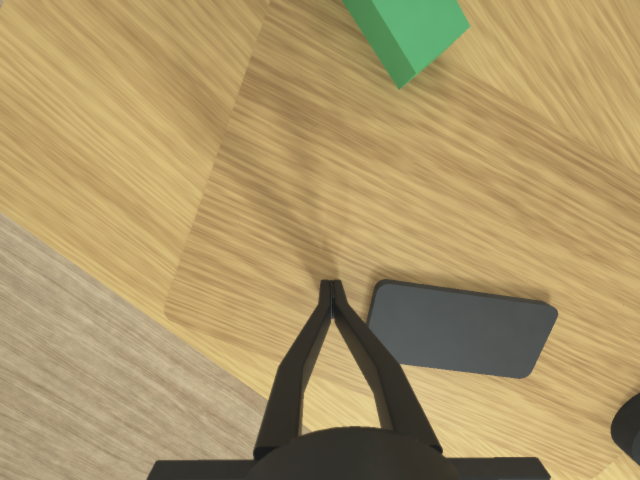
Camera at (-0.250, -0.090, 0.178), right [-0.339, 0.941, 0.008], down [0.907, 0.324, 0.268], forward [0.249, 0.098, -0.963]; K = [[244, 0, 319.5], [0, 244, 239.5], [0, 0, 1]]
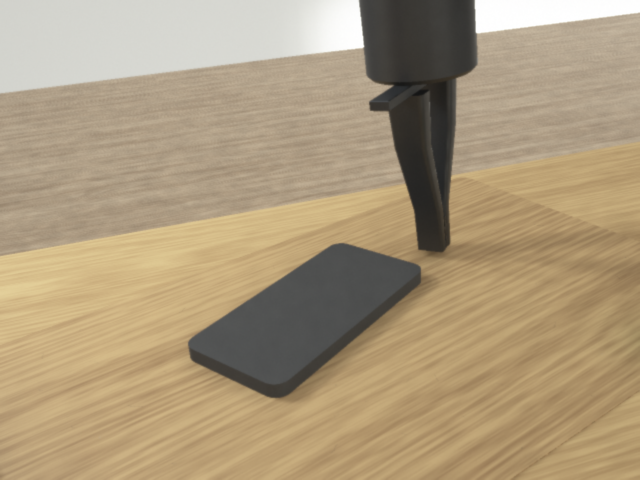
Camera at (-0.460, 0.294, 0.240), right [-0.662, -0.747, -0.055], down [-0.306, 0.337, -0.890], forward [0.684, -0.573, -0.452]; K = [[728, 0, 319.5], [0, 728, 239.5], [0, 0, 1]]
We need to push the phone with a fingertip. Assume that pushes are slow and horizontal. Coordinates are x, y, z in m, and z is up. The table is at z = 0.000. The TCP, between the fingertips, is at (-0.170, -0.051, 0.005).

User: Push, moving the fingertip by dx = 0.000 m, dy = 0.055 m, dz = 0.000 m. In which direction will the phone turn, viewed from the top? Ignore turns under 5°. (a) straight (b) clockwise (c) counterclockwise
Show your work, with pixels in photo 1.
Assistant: The push goes from (330, 290) to (394, 311).
In photo 1, it goes mostly right.
The center of mass is at (455, 330).
The push's line passes through the center of mass.
Pushing right, through the center of mass, slides it with almost no turn.
Answer: a

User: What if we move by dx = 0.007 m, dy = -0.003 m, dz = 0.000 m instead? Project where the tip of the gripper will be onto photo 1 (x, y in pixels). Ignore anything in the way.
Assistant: (323, 296)
